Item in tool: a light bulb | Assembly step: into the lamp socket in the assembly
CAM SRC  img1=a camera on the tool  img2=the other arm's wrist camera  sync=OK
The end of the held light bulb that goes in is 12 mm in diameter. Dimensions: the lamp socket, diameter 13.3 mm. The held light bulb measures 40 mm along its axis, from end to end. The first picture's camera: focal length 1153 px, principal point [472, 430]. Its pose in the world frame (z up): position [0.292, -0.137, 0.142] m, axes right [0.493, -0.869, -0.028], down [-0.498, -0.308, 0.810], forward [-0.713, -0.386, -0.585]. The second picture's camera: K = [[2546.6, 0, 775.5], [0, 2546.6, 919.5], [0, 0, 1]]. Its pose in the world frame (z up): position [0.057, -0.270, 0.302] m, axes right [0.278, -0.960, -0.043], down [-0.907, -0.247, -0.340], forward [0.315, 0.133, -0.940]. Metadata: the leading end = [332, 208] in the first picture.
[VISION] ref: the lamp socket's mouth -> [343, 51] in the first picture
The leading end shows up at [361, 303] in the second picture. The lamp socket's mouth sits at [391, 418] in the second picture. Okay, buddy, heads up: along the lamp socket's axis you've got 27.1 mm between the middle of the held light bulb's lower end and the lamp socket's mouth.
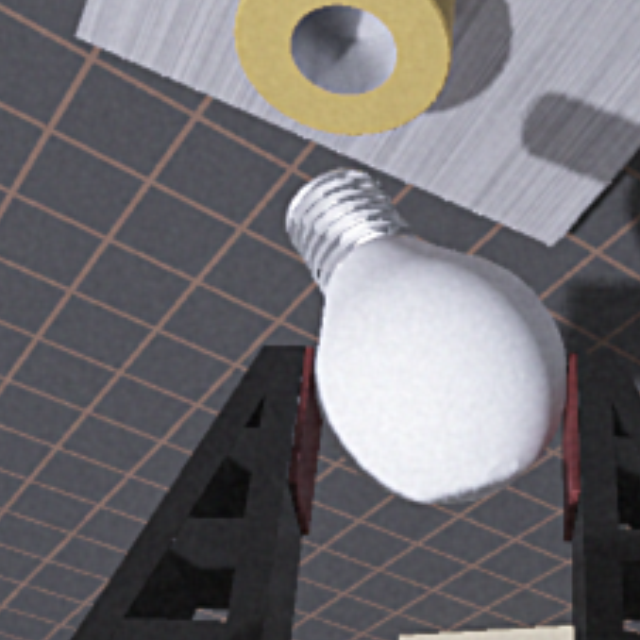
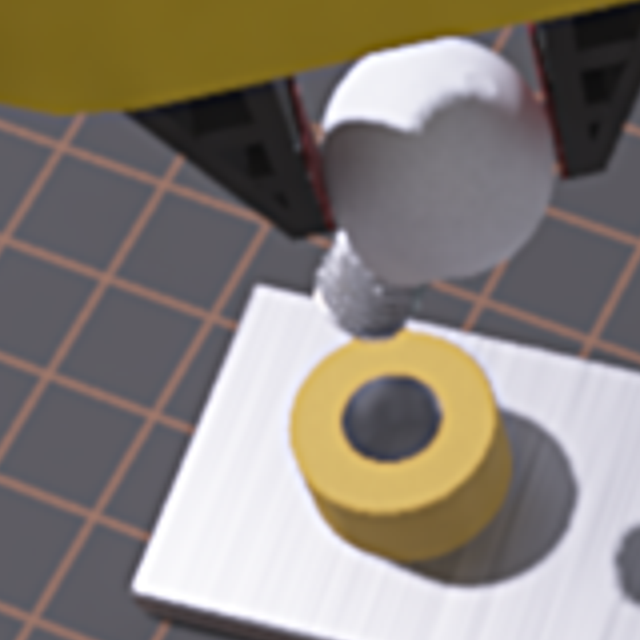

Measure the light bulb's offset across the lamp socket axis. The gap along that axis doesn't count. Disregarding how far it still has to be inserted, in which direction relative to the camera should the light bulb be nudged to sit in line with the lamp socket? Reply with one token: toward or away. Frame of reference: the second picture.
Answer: away
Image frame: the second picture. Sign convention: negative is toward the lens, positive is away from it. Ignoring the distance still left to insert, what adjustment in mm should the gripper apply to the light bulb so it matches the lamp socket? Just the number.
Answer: 1.2
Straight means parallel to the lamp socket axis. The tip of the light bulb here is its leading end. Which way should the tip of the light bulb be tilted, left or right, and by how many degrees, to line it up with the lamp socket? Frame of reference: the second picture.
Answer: Right, 29 degrees
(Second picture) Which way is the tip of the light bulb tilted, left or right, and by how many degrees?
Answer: Left, 29 degrees
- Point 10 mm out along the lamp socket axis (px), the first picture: [335, 102]
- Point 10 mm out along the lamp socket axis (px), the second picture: [376, 376]
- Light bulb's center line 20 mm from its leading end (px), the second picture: [417, 198]
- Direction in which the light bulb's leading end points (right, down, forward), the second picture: [-0.45, 0.39, 0.81]
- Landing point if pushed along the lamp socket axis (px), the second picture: [402, 423]
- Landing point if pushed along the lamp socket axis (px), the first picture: [354, 58]
